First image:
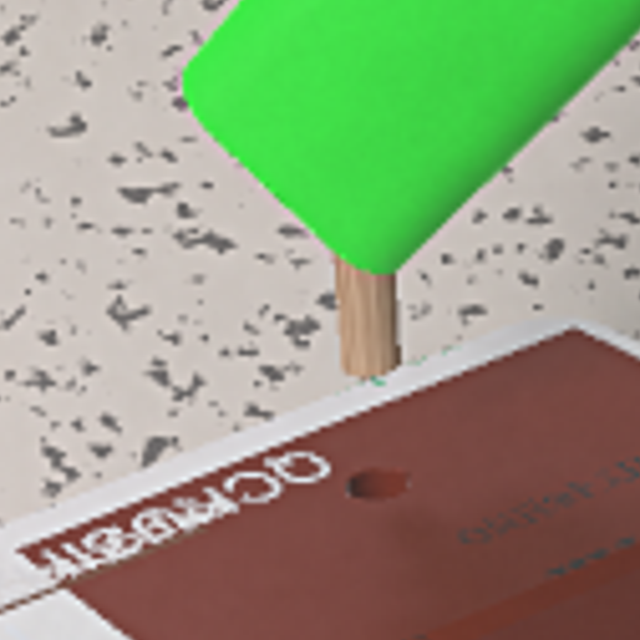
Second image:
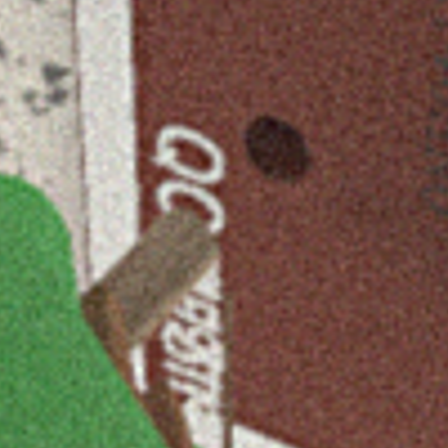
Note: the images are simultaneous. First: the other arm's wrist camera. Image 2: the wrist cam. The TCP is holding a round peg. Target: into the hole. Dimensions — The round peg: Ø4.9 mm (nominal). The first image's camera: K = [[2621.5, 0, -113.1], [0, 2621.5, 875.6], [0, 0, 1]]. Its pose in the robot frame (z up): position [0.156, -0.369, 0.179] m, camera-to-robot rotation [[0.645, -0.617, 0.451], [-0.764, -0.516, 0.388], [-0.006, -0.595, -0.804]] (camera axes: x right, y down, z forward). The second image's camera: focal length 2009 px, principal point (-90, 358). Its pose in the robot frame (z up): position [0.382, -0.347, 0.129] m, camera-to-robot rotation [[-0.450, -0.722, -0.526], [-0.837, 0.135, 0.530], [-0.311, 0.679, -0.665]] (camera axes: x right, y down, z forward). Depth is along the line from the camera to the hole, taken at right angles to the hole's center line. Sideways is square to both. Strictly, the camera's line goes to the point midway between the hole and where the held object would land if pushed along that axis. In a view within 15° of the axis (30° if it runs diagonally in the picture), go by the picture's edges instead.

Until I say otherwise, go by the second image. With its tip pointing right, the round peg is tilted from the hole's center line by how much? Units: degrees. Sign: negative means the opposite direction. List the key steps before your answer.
Tip at (189, 239)
10 mm back along its center line: (105, 325)
If it were straight, that would be at (107, 326)
The difference has a component of 1.8 px left
At about 15.47 px/mm, that's 1.8 / 15.47 = 0.1 mm
Its tail end leans asin(0.1 / 10) = 1° that way, so its tip points right
Answer: 1
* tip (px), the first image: (371, 364)
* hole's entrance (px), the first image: (378, 483)
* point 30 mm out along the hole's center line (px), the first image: (358, 151)
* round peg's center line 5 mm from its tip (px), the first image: (367, 309)
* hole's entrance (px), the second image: (275, 148)
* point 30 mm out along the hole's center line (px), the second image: (30, 407)
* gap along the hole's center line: 11.3 mm
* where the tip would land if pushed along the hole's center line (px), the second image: (274, 149)
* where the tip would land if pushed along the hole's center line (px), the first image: (377, 483)
